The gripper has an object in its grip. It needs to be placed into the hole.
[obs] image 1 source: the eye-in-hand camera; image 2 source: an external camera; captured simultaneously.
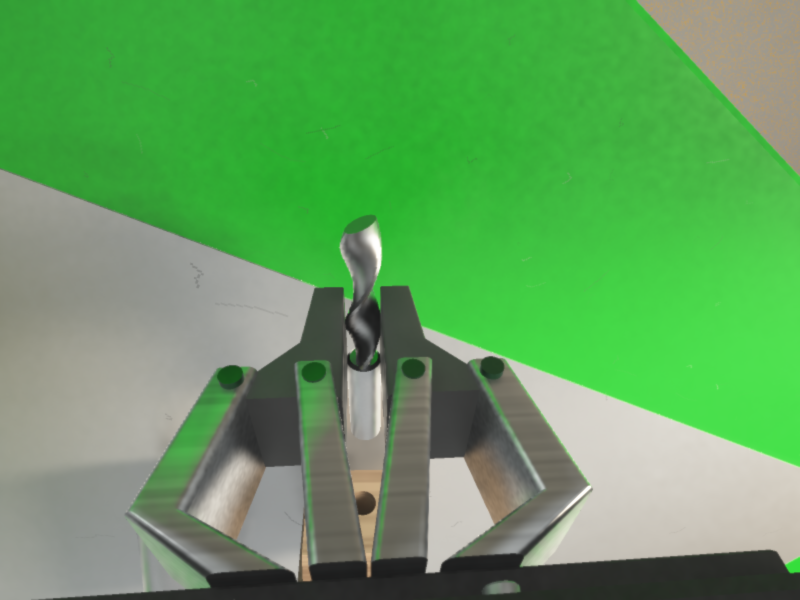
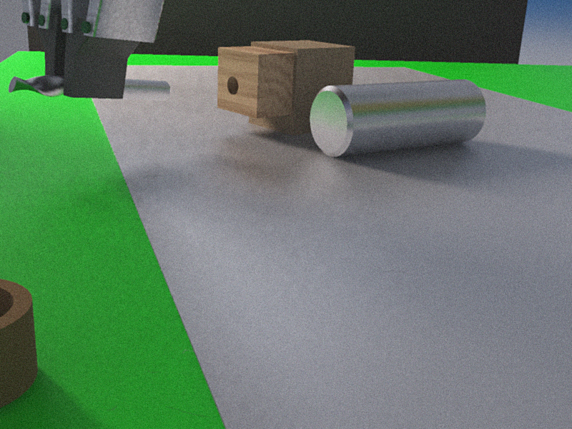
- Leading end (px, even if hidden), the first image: x=365, y=428
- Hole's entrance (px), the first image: x=362, y=502
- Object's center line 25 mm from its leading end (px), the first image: x=364, y=375
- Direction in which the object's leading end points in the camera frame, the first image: [-0.03, 0.75, 0.67]
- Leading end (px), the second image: x=166, y=90
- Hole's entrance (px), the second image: x=232, y=85
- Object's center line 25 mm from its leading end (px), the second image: x=119, y=88
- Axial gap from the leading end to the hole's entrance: 39 mm
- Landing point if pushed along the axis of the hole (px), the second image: x=234, y=85
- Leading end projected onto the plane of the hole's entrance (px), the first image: x=359, y=503
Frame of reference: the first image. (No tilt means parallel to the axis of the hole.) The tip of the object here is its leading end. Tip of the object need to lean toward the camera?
Yes
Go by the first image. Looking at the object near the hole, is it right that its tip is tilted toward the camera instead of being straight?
No
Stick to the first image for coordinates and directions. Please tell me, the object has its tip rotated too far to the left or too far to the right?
Too far to the right.
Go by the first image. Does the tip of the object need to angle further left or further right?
Further left
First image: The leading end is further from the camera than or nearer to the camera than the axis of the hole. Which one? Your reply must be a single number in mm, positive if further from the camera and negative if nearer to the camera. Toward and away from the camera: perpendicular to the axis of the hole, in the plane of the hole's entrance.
0
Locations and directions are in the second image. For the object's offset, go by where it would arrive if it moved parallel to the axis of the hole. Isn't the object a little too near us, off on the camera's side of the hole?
Yes
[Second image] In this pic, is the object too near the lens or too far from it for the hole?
Too near
